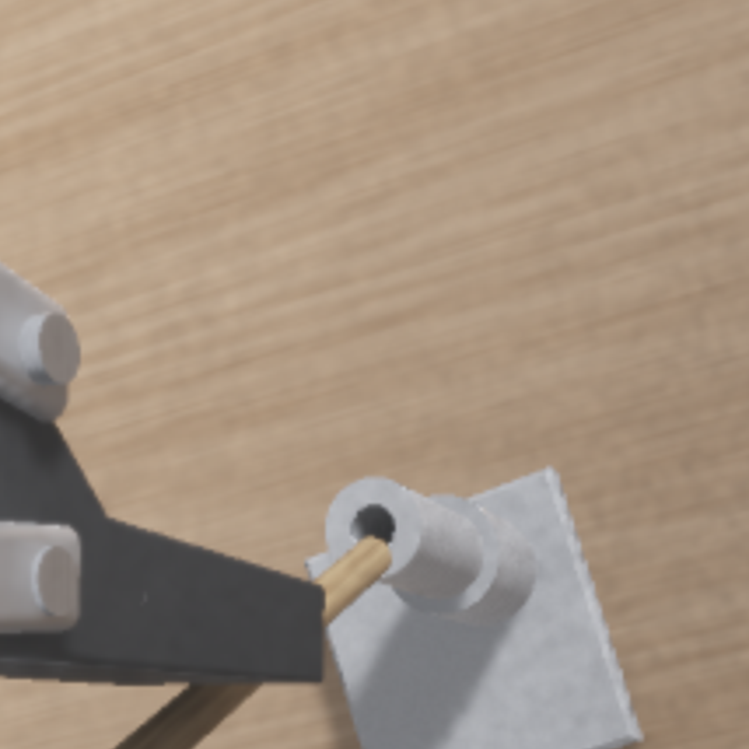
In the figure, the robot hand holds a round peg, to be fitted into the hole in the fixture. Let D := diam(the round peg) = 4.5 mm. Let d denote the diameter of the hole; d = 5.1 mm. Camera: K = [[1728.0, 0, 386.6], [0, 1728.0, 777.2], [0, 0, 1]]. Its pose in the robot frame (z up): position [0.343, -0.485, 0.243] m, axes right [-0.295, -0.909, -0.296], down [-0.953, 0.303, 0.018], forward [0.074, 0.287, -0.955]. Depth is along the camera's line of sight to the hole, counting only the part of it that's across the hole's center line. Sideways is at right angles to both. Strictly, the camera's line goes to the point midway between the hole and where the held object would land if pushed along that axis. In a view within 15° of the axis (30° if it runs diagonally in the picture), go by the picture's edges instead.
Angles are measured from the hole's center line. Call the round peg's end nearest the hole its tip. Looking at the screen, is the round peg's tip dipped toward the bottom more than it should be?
No
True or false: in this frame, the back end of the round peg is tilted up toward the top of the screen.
False
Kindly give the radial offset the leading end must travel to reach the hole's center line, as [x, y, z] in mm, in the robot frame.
[3.6, -0.4, 0.0]
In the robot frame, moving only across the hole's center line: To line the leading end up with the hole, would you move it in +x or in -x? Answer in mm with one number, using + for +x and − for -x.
3.6
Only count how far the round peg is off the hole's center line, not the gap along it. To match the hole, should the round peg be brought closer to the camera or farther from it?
Farther
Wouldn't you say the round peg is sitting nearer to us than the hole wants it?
Yes
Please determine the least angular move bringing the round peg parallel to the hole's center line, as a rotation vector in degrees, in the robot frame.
[13, 21, 0]
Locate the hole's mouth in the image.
[372, 528]
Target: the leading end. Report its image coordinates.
[372, 557]
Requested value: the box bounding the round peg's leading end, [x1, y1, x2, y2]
[354, 537, 391, 576]
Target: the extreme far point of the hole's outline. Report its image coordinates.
[352, 520]
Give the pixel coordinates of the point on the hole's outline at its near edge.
[393, 535]
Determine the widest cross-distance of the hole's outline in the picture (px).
46
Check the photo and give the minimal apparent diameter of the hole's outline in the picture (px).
43
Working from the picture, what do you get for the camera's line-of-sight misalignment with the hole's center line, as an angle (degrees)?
19
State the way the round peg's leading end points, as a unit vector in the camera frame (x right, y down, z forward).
[0.36, -0.43, 0.83]
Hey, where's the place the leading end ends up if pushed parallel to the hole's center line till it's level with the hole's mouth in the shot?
[378, 559]
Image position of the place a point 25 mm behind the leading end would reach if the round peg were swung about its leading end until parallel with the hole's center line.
[295, 530]
